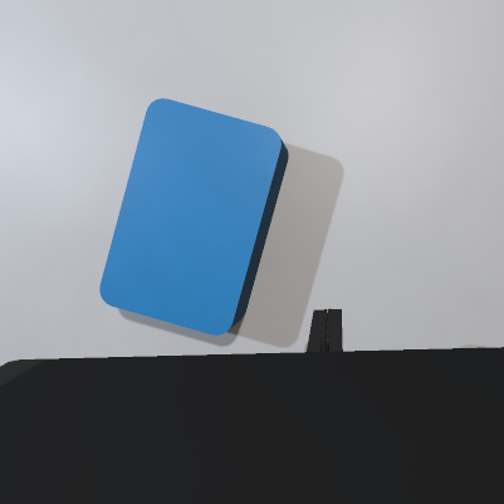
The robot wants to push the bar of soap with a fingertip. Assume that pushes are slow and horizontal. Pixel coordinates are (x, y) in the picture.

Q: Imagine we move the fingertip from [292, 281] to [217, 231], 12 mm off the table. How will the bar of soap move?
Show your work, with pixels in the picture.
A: In the picture, it goes mostly left.
The center of mass is at [199, 218].
The push's line passes through the center of mass.
Pushing left, through the center of mass, slides it with almost no turn.
Answer: It slides along with almost no turn.
